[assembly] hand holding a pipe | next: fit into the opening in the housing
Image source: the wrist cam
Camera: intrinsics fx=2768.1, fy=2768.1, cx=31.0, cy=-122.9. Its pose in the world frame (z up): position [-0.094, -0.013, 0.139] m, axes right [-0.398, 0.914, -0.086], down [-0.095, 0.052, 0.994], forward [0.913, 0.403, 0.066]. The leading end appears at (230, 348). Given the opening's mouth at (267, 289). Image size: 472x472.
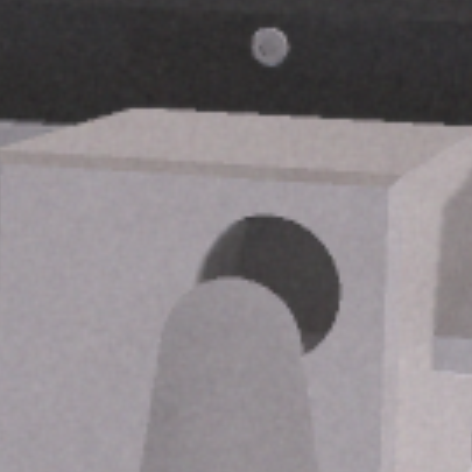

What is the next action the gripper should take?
Tilt the pipe's back end 13° left, pivoting on its leading end. Move the pipe 3.3 mm left. Then guide it straight in.

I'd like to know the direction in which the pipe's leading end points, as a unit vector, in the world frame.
[0.88, 0.47, 0.06]

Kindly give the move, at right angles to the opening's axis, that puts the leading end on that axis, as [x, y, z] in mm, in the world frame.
[2.2, -2.5, -0.2]

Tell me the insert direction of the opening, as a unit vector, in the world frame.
[0.75, 0.66, 0.04]

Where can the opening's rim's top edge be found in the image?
(267, 215)

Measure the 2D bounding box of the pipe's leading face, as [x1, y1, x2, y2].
[160, 278, 300, 418]

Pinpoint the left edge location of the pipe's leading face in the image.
(160, 347)

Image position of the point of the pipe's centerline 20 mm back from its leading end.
(230, 394)

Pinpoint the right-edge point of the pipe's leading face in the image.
(301, 349)

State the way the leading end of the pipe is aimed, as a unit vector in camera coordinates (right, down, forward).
[0.07, 0.00, 1.00]

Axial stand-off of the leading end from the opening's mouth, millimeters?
Can't tell exactly from nearly end-on: about 17 to 43 mm. A side view would help.

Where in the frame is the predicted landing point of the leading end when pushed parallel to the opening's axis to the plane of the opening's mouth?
(303, 297)
